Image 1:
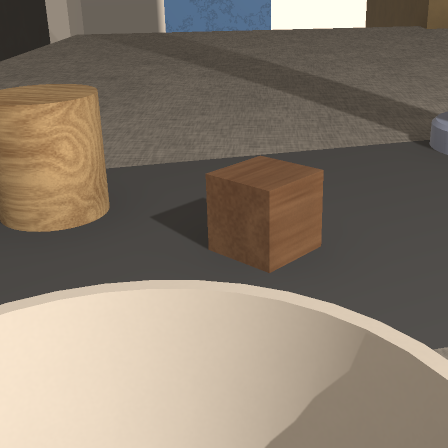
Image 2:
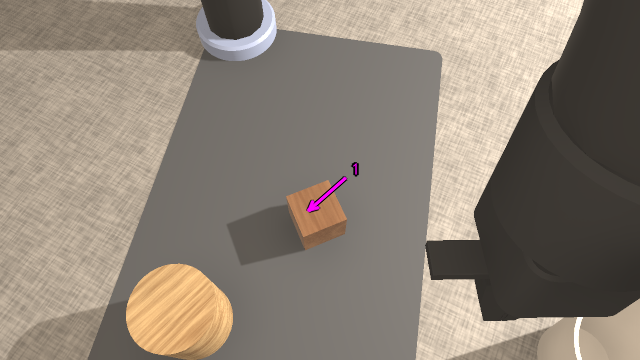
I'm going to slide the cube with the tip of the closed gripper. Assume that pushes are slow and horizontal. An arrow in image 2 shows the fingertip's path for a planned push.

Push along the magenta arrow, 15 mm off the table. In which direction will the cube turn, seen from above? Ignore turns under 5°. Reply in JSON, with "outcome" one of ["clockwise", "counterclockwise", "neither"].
{"outcome": "counterclockwise"}
